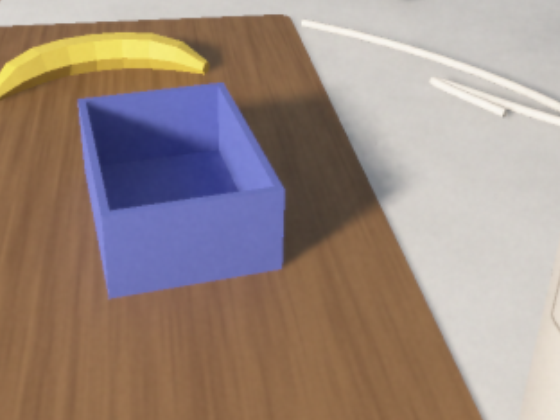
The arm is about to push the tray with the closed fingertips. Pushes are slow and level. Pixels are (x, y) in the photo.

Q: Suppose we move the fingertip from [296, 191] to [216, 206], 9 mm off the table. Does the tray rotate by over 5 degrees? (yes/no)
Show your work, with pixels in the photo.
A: In the photo, it goes mostly left.
The center of mass is at [173, 187]. Projected to the push's height, it's at [173, 200].
The push's line passes below the center of mass.
Pushing left, below the center of mass, turns it clockwise.
Answer: yes
